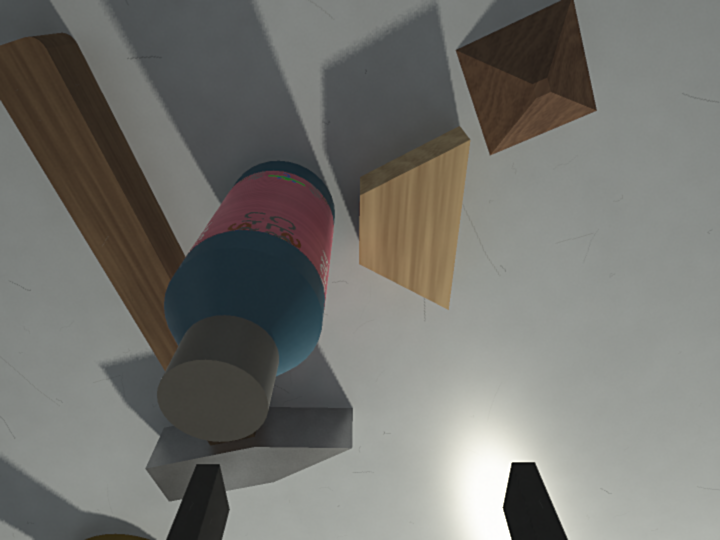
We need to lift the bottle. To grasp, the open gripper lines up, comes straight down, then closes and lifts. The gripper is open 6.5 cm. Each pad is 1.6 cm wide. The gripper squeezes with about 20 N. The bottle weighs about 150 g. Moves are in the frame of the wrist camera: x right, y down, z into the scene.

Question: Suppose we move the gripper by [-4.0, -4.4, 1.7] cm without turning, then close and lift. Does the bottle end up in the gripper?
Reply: No.
